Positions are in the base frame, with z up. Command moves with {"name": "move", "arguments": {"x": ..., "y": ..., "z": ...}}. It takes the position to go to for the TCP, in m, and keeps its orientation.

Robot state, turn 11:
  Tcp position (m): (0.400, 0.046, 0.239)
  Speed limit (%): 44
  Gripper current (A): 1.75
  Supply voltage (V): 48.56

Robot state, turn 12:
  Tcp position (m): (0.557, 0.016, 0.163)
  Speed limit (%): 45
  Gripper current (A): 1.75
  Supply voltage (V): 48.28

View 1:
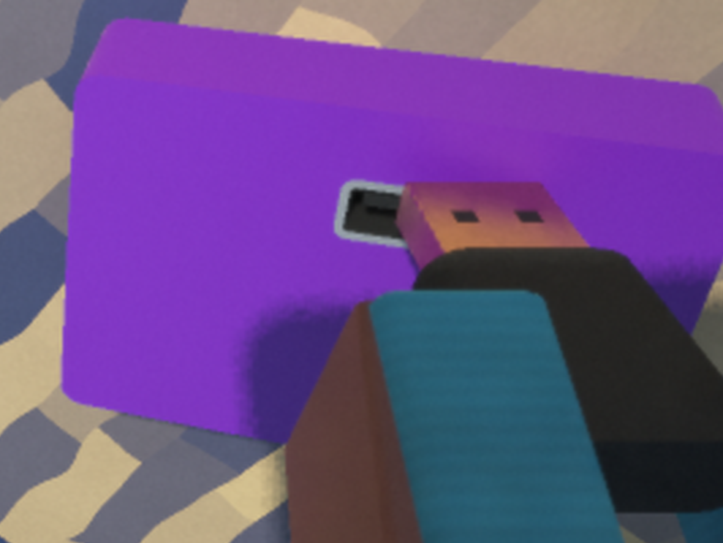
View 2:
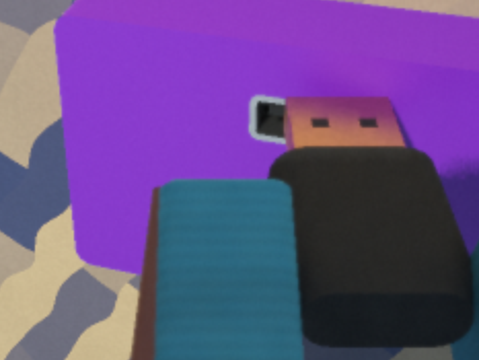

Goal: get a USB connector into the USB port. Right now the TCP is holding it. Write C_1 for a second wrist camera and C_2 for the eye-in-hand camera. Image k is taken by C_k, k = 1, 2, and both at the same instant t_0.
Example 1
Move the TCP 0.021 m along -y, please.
{"name": "move", "arguments": {"x": 0.557, "y": -0.005, "z": 0.163}}
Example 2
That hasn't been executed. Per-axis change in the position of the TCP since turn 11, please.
(0.157, -0.030, -0.076)
